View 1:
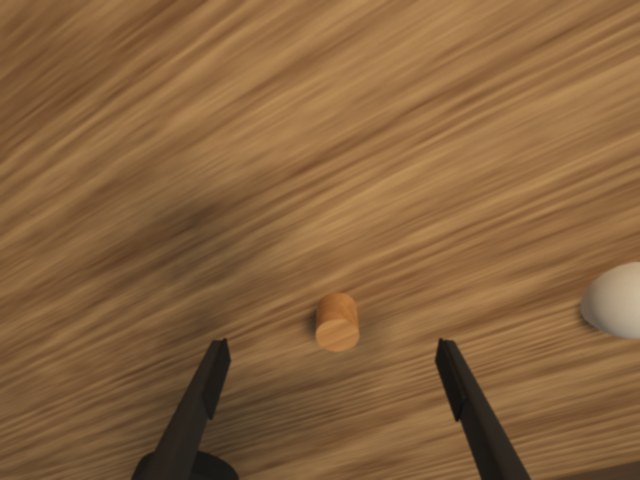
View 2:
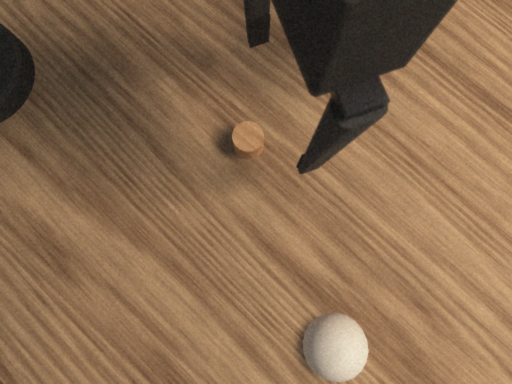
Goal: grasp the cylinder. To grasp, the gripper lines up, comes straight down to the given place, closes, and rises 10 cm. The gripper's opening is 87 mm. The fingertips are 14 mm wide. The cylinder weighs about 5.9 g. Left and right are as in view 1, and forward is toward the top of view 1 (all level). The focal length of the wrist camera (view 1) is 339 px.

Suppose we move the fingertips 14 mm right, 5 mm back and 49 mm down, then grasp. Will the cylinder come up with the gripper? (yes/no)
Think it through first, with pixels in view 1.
Open fingertips: [277, 287] and [435, 287]
Their height above the table: 7 mm
Way in: clear.
Between the pads: nothing. They close 2 mm to the side of it.
Answer: no
